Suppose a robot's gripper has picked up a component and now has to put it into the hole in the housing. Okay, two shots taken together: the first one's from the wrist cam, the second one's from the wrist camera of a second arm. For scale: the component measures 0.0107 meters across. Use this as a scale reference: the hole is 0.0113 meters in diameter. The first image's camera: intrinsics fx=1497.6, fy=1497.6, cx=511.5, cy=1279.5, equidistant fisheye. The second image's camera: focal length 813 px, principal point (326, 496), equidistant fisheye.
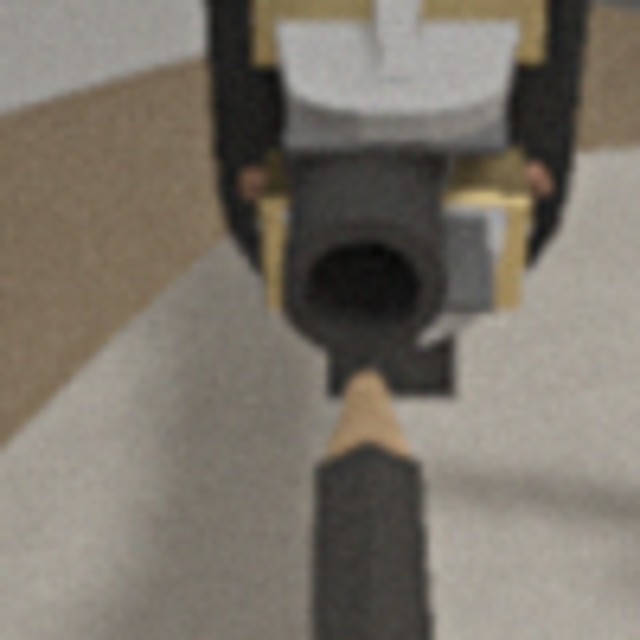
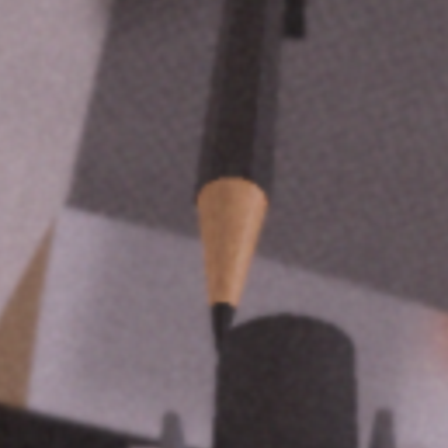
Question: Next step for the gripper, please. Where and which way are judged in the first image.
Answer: Move the component 0.5 mm left and 7.8 mm closer to the camera. Then guide it straight in.
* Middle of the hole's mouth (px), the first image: (362, 289)
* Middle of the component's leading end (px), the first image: (365, 358)
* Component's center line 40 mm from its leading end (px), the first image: (371, 596)
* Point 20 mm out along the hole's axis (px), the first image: (358, 389)
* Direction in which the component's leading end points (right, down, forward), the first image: [-0.08, -0.90, 0.43]
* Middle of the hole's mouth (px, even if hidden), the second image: (286, 355)
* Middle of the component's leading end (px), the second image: (219, 351)
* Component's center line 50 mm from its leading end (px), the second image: (244, 87)
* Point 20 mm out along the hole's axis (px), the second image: (288, 231)
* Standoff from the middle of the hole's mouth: 0.3 mm
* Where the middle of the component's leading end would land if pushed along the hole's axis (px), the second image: (219, 353)
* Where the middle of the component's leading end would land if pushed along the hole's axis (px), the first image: (365, 356)
